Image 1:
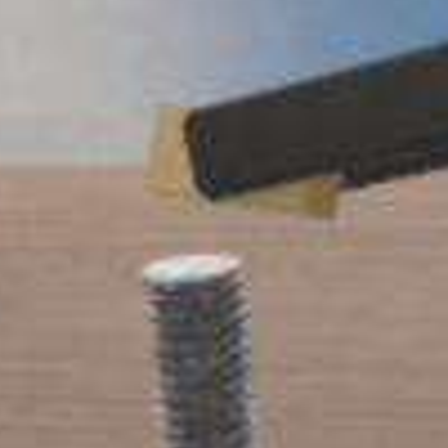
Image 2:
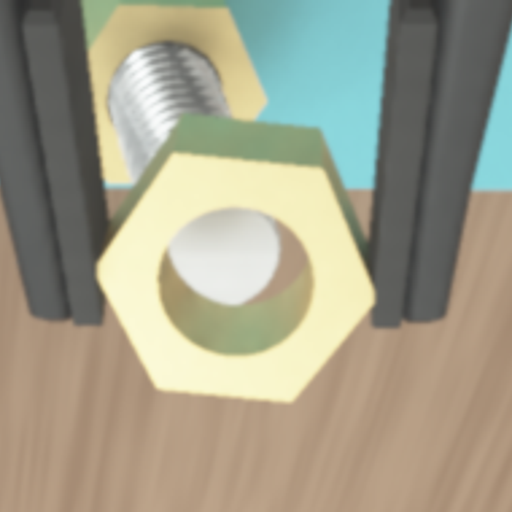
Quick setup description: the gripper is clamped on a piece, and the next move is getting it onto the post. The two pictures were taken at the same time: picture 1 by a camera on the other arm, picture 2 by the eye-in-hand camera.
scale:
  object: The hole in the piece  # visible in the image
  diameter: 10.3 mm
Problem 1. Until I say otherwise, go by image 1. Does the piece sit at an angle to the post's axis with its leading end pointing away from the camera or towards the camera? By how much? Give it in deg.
towards, 10 degrees

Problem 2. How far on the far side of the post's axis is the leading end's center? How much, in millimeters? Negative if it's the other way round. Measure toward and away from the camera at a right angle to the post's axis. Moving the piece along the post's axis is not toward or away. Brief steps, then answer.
Image 1: leading end at [240, 206], post at [191, 265]
Image 2: leading end at [239, 235], post at [220, 258]
Let g be the gap along the axis, d the offset away from image 1's camera, and s the offset to the right in image 1
s ≈ 5.1 mm
In image 1 it looks 5.1 mm out along the axis: 0.98 g + 0.21 d = 5.1
In image 2 it looks 1.8 mm across the axis (right is positive): -1.0 d + 0.01 s = 1.8
Solving: g = 5.6 mm, d = -1.7 mm
Answer: -1.7
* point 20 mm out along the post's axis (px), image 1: [171, 58]
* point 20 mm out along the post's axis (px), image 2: [277, 426]
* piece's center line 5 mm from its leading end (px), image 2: [237, 263]
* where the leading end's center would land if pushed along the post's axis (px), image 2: [224, 193]
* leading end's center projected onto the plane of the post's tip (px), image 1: [245, 264]

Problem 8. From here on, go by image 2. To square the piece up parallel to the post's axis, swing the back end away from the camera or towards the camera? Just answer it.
away

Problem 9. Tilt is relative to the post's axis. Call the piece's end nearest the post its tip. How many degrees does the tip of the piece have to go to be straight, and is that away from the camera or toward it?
15°, toward the camera
